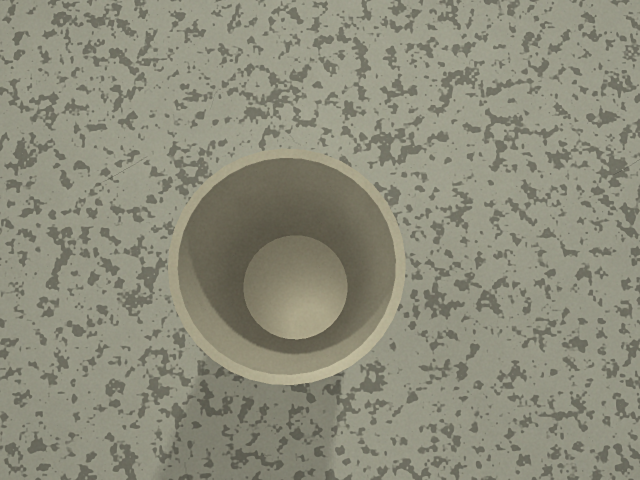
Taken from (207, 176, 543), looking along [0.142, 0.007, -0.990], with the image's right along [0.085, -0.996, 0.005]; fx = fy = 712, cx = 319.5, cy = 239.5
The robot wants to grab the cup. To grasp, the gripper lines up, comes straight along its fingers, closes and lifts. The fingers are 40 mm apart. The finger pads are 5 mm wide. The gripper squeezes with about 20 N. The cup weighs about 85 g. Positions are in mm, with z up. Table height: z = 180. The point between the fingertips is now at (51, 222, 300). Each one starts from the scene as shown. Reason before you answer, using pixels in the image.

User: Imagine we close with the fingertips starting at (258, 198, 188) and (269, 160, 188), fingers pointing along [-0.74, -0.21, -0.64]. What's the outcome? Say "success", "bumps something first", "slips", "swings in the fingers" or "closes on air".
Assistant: Open fingertips: (282, 237) and (360, 222)
Their height above the table: 8 mm
Way in: a finger hits the cup at (278, 224).
Answer: bumps something first

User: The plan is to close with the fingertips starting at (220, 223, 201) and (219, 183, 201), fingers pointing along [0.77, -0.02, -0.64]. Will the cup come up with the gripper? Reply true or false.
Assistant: Open fingertips: (221, 306) and (305, 315)
Their height above the table: 21 mm
Way in: a finger hits the cup at (300, 355).
Answer: false
